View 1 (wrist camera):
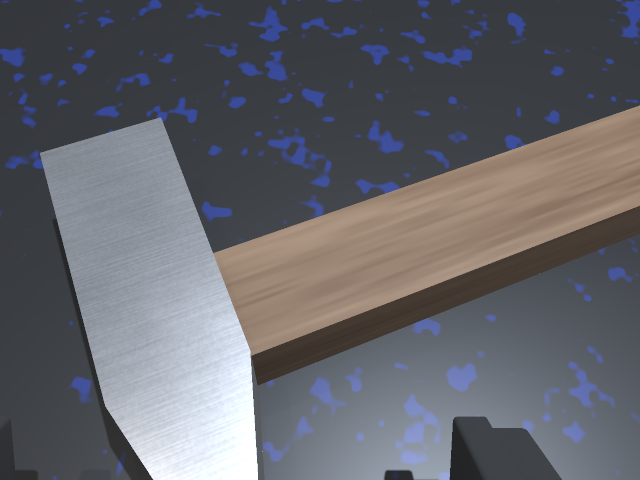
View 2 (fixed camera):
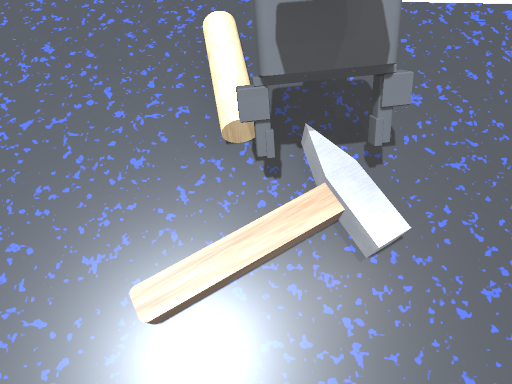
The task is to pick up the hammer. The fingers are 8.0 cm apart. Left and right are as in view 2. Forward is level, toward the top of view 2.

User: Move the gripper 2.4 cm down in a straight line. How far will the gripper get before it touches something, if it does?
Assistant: All the way
